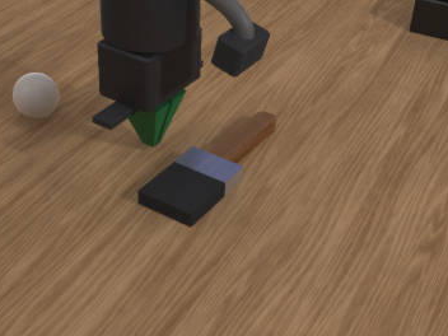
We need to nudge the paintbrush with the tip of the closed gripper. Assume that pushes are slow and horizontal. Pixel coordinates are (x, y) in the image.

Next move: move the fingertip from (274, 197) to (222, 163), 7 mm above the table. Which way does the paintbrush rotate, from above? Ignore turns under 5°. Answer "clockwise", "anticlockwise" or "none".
anticlockwise
